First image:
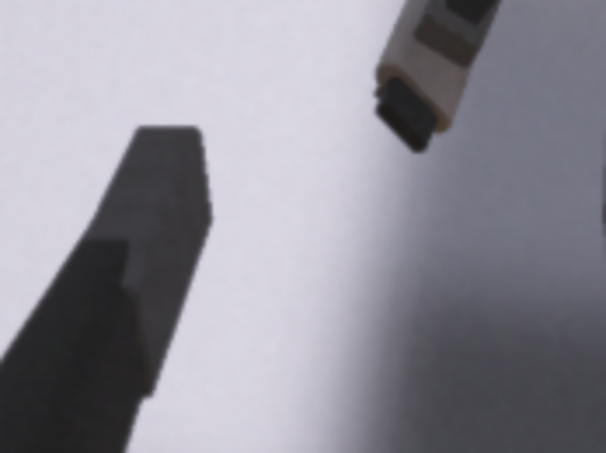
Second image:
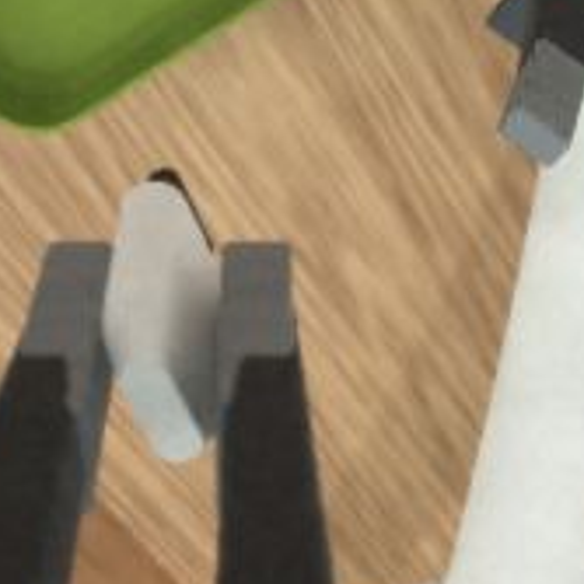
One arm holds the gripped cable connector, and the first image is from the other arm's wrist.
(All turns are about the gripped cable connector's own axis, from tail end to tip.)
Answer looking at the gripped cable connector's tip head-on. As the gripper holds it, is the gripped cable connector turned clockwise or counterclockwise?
Clockwise

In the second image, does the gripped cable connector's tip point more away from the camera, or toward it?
Away

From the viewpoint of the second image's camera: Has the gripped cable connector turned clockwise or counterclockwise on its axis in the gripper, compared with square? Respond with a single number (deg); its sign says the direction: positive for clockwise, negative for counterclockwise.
-22

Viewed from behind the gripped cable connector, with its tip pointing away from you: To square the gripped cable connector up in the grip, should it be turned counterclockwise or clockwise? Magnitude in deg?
Clockwise, 22°
